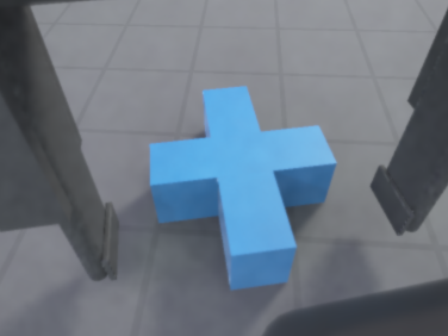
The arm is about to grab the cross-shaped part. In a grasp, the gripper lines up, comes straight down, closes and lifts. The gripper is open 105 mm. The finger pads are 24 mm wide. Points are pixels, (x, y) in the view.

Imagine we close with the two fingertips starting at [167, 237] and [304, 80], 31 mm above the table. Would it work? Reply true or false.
false
